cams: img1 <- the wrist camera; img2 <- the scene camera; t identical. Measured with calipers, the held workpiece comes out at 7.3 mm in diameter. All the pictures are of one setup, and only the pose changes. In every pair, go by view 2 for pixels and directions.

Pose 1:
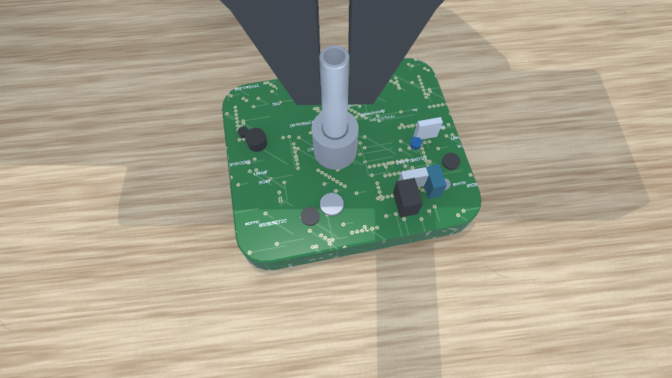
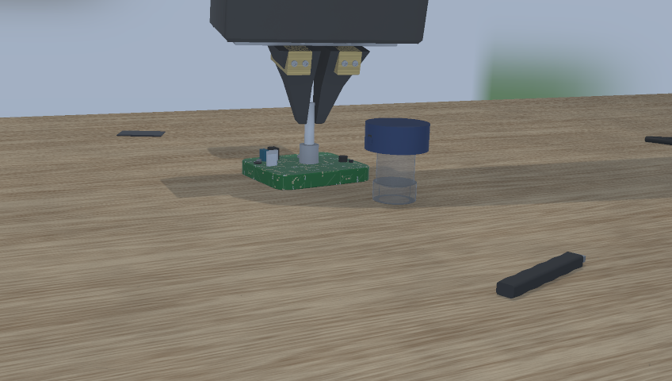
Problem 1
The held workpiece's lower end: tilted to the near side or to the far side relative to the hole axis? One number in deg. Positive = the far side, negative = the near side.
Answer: 0

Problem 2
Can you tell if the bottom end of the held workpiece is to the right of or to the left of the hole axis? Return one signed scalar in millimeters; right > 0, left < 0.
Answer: 0.0

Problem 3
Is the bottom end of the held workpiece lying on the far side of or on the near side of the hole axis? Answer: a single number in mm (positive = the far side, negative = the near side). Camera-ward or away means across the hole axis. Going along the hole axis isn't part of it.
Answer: 0.0

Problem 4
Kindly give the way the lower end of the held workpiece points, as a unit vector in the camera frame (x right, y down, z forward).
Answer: [-0.03, 0.97, 0.23]

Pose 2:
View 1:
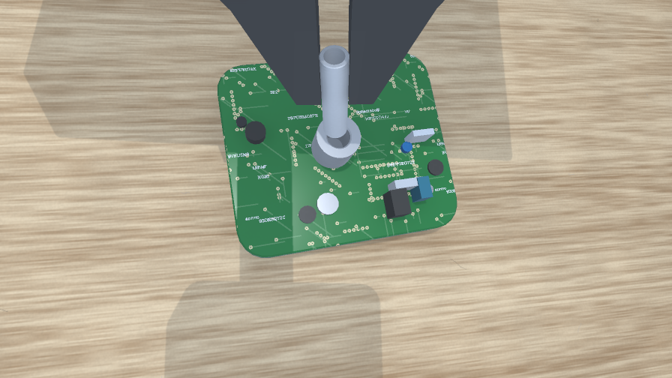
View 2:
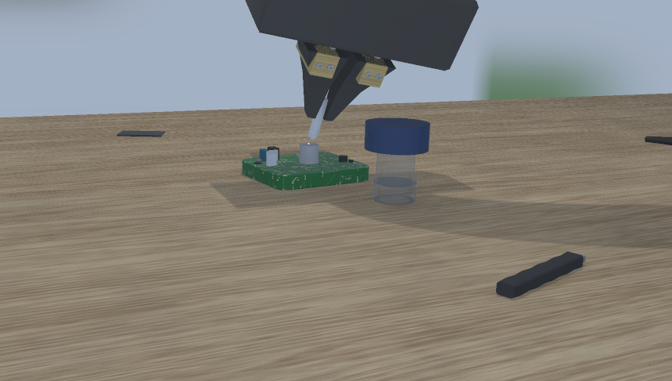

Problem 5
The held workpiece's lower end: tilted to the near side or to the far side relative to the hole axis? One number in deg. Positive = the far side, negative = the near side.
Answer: 9

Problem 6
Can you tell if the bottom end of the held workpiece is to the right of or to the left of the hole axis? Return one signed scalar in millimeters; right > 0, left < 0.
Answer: 2.3

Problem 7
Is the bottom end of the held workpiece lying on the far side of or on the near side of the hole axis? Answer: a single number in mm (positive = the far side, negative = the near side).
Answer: 0.1

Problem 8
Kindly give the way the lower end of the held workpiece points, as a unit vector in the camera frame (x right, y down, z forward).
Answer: [-0.28, 0.89, 0.37]

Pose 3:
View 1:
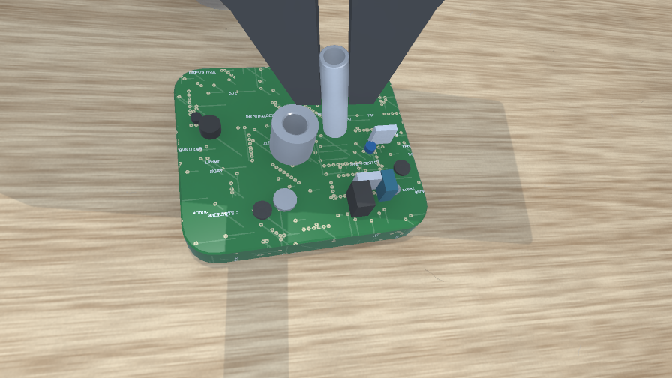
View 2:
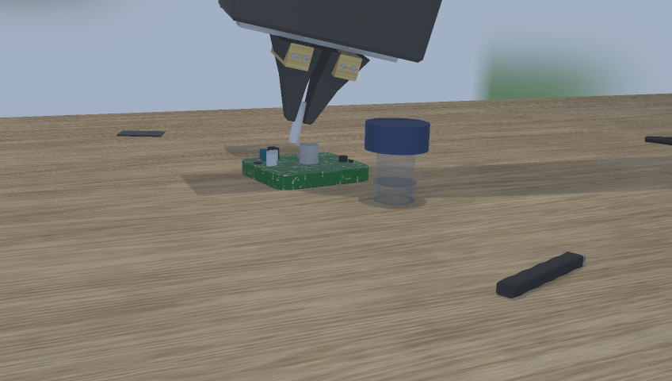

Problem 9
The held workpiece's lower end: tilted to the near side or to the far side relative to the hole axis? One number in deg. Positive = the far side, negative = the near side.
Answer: -4

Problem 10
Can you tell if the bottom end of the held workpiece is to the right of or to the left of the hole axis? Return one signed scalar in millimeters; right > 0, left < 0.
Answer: -11.7

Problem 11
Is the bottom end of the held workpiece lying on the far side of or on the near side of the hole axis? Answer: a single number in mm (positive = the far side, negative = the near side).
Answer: -2.8

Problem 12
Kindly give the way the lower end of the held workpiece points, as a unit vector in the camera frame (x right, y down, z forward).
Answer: [-0.21, 0.97, 0.15]
